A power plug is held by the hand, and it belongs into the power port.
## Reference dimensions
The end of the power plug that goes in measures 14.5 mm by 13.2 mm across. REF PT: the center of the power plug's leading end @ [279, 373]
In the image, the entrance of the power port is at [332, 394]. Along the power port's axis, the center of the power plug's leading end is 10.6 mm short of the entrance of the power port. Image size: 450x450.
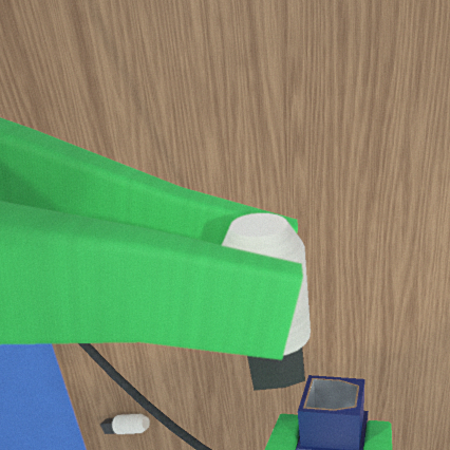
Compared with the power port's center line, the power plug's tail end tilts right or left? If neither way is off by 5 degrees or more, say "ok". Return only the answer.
ok
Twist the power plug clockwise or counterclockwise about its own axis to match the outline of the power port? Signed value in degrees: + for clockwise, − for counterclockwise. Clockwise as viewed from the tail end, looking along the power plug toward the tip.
+14.1
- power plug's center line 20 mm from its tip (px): [272, 317]
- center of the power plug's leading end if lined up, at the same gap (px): [332, 367]
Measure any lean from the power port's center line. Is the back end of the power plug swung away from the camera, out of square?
No
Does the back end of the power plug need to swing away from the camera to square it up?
Yes
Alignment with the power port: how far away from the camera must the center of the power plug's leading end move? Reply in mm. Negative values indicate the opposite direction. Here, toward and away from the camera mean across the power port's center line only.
+0.7
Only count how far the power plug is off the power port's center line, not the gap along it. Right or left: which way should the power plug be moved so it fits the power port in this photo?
right
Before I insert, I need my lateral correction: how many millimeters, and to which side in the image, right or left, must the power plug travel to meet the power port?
15.5 mm, right
